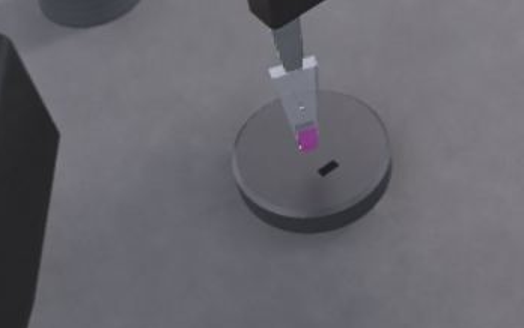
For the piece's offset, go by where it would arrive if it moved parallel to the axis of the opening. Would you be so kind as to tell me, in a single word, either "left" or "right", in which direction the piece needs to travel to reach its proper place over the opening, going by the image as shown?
right

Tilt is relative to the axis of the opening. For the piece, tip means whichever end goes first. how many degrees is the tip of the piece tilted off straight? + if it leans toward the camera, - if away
+4°

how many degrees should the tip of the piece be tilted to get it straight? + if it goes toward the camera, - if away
-4°

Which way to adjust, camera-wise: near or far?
Near.

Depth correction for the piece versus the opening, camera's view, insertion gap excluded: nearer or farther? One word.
nearer

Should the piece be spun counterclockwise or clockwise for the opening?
Counterclockwise

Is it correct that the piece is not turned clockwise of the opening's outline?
No
